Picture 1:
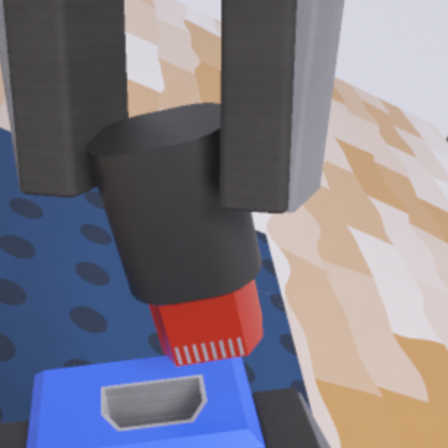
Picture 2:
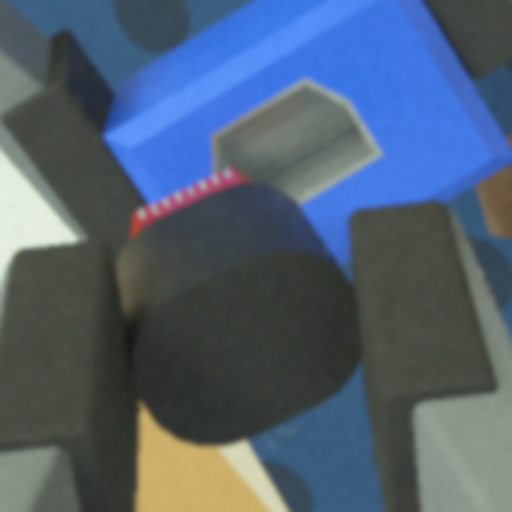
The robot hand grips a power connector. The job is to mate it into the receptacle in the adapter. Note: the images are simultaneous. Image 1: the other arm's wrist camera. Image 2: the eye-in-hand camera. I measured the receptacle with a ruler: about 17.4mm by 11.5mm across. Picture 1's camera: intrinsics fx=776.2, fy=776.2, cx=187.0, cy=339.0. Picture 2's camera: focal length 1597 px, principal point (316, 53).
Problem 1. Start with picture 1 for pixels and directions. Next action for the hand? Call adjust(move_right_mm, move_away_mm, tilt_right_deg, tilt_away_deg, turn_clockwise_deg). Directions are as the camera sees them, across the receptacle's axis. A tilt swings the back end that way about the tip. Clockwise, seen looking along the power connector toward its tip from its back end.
adjust(-11.4, -0.2, 8, 0, -8)
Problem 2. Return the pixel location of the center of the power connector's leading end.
(213, 342)
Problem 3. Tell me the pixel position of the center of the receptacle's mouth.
(153, 402)
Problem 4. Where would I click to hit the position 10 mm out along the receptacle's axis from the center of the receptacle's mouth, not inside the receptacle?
(147, 357)
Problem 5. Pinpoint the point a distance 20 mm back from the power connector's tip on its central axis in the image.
(186, 239)
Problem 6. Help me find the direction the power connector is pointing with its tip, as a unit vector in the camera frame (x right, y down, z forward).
[0.22, 0.80, 0.56]
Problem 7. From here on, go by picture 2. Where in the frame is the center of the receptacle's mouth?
(286, 151)
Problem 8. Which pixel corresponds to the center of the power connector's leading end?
(203, 233)
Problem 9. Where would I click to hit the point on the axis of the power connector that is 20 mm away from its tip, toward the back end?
(225, 287)
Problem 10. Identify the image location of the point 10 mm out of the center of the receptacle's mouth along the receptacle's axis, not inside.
(290, 177)
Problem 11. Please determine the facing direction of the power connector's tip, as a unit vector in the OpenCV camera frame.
[-0.18, -0.16, 0.97]
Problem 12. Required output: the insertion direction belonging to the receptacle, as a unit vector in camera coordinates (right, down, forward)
[-0.05, -0.23, 0.97]
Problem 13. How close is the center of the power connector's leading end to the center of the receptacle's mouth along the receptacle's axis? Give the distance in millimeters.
11.6 mm
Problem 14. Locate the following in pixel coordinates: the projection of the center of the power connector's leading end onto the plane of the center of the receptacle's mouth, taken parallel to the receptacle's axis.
(204, 199)
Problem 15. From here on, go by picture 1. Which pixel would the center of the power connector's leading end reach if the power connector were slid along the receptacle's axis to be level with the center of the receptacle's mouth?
(217, 395)
